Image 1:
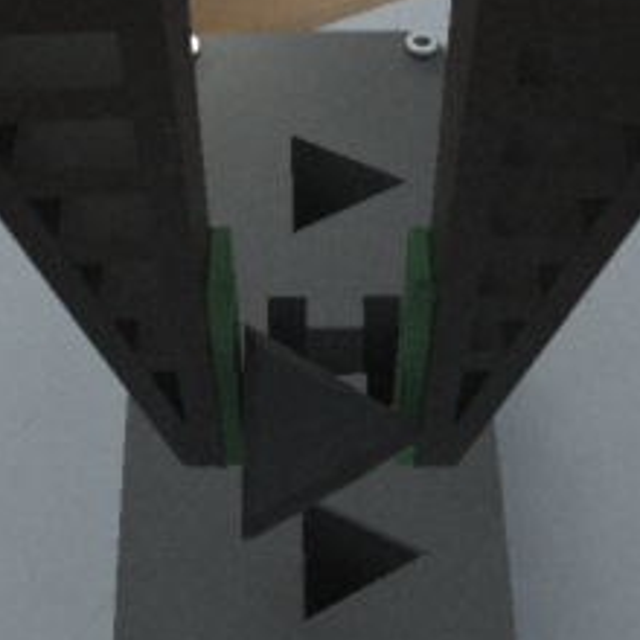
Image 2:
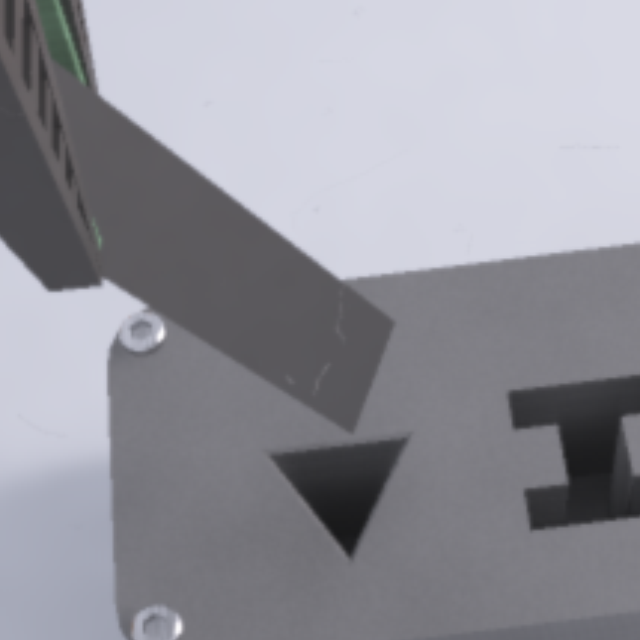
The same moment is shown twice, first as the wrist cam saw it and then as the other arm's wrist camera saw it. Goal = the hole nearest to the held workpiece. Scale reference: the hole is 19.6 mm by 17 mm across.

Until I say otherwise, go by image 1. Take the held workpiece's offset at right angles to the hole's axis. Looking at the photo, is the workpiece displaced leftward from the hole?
Yes
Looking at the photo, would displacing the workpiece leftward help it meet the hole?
No
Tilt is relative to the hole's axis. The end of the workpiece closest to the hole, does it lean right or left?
It leans left.
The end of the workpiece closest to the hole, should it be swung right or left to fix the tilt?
It should be swung right.
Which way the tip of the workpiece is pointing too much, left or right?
It points too much to the left.
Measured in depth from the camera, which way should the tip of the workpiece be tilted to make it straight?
Toward the camera
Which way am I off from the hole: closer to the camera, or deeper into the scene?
Deeper into the scene.
